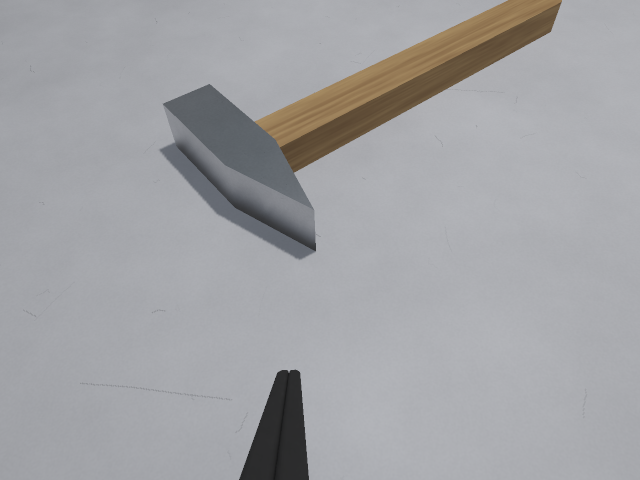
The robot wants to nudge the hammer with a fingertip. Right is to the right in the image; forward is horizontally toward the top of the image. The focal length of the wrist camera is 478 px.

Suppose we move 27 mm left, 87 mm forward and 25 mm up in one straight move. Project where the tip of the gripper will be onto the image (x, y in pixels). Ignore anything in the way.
(218, 110)

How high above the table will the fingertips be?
35 mm

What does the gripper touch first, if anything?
Nothing

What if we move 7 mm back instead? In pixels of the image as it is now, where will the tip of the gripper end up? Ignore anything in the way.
(288, 402)

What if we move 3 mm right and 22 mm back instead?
(298, 462)

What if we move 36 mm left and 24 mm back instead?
(138, 475)
